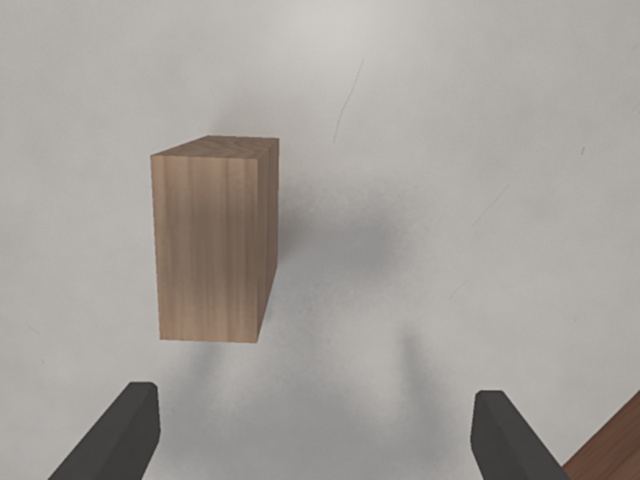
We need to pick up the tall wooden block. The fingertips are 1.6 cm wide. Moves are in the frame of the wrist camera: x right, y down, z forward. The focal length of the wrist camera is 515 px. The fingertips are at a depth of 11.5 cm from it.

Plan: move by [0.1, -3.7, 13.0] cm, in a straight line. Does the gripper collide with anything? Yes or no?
Yes

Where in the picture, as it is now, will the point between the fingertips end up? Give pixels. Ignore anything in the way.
[319, 244]
